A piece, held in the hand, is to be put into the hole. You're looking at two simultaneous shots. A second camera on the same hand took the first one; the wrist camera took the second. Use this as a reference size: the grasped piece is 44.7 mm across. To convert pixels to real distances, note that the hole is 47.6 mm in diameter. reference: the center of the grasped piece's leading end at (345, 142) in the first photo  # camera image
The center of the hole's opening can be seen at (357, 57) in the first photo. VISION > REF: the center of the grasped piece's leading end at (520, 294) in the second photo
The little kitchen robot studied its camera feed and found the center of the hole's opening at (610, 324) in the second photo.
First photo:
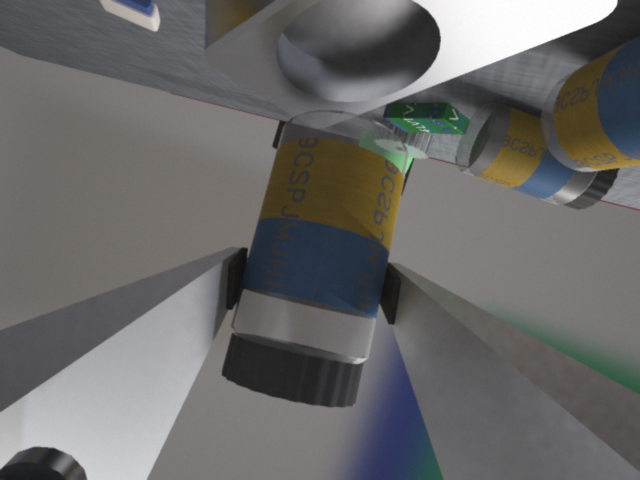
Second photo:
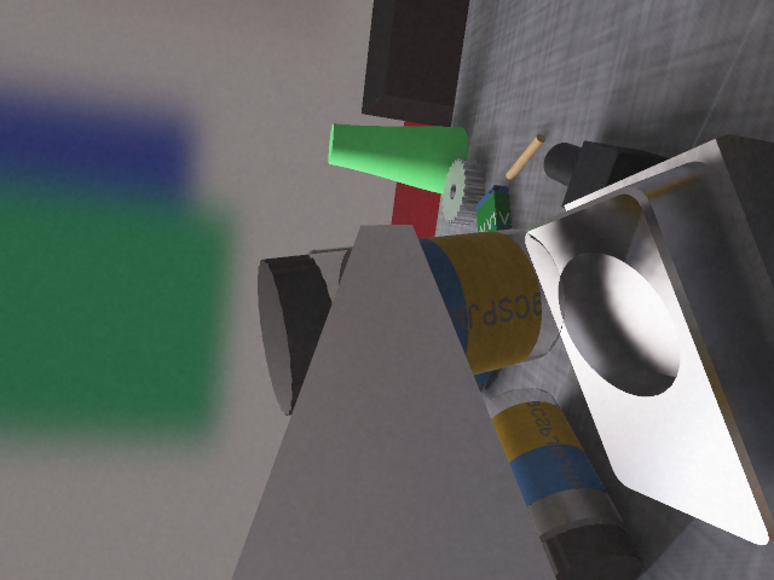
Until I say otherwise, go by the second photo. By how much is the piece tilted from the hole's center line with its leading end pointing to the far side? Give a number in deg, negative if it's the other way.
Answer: 11
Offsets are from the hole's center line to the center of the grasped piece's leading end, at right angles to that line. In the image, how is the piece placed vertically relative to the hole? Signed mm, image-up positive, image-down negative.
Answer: +20.6 mm
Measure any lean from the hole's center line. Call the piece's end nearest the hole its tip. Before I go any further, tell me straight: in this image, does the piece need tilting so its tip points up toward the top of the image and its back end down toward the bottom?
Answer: Yes
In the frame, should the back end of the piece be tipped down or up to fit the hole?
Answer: down
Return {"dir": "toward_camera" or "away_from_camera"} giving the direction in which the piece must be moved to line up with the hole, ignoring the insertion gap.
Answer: {"dir": "toward_camera"}
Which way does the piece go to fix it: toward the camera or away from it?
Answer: Toward the camera, 15.0 mm.
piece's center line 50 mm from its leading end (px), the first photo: (313, 281)
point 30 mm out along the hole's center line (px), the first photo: (362, 152)
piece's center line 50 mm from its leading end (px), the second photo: (386, 317)
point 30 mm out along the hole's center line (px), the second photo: (530, 362)
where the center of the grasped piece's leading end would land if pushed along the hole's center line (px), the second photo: (555, 279)
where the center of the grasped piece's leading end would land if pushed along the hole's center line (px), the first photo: (344, 104)
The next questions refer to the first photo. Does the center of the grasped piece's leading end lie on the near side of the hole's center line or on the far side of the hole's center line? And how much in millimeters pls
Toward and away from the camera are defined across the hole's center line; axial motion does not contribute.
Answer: far side, 24.9 mm
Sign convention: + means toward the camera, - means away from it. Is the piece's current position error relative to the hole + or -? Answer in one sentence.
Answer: The error is -.
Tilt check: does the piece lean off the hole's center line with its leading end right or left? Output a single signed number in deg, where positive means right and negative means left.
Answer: 15
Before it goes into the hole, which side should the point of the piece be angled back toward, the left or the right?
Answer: It should be angled back toward the left.
